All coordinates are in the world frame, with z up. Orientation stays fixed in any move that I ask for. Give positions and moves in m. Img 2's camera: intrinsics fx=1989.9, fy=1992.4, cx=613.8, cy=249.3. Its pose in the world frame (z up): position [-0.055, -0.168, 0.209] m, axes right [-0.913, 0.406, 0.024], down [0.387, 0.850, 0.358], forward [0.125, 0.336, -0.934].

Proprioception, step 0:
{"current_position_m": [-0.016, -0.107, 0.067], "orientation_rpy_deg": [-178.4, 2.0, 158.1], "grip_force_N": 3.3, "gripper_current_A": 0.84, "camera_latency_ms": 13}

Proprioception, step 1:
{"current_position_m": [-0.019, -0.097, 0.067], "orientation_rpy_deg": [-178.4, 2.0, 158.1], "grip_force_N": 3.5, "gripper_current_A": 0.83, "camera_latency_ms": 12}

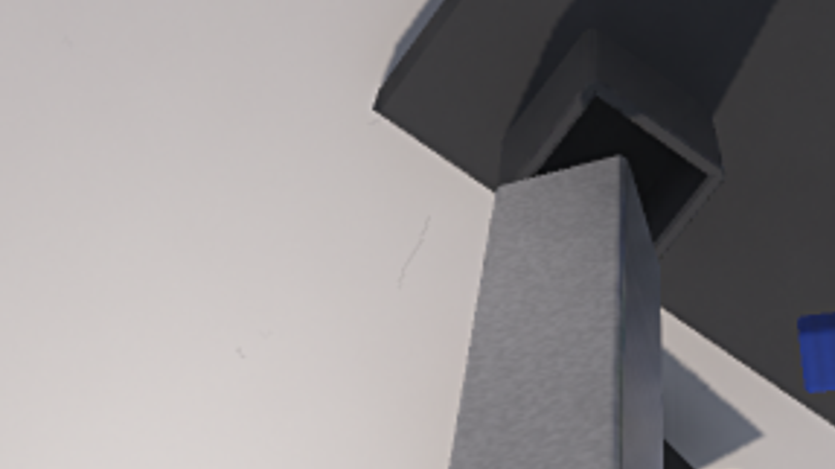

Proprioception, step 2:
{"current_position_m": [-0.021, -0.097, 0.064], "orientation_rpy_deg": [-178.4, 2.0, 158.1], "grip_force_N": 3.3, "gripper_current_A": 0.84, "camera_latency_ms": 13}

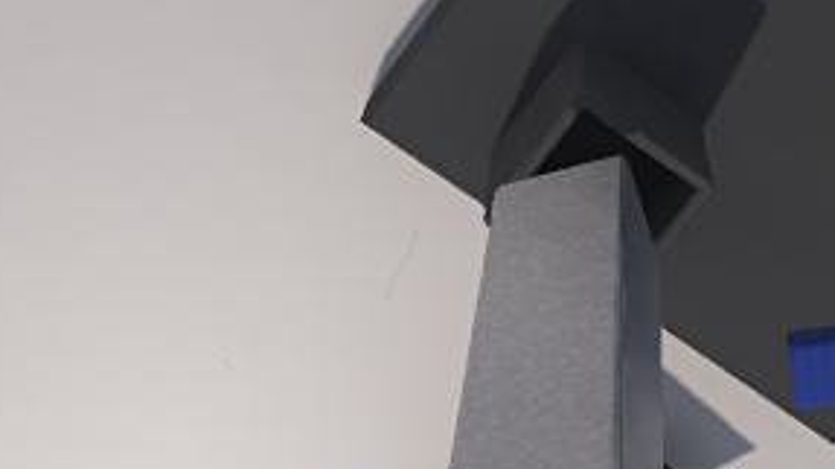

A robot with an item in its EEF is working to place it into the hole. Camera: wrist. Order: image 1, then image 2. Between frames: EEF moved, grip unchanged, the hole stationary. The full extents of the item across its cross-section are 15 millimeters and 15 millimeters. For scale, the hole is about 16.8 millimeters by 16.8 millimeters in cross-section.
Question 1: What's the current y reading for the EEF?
-0.097 m

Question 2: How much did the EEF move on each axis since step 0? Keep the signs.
[-0.005, 0.010, -0.003]
